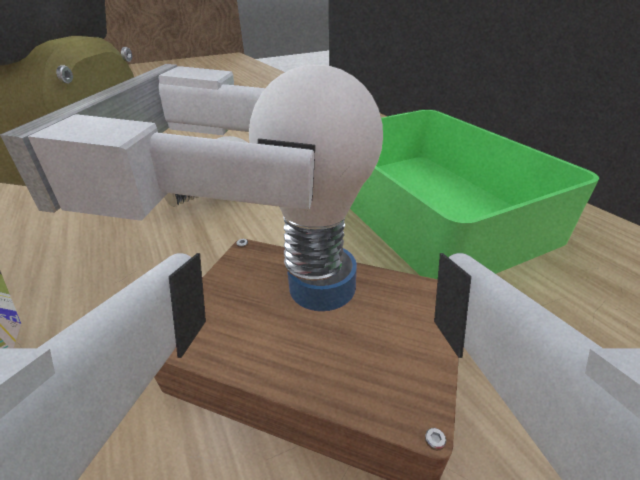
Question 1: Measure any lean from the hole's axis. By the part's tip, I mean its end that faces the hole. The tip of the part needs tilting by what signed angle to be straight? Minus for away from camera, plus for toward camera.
-7°

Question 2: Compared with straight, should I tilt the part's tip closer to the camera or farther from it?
Farther from the camera.

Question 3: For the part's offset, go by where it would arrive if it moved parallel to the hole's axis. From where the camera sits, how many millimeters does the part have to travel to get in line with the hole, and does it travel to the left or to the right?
3.8 mm, to the right

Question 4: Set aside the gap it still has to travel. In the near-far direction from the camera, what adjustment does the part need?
Move it farther from the camera.

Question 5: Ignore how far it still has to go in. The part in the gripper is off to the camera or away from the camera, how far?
To the camera, 1.9 mm.

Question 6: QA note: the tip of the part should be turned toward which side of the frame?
Right

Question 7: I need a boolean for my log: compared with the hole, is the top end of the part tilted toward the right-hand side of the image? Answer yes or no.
yes
